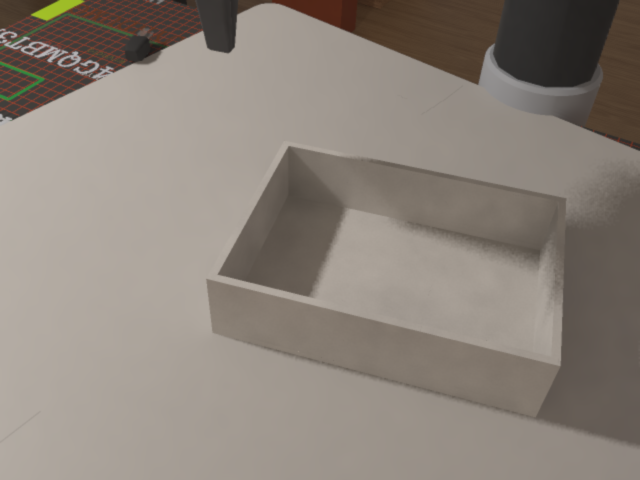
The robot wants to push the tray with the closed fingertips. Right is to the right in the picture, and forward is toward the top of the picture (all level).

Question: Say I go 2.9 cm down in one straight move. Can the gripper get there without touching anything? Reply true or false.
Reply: true
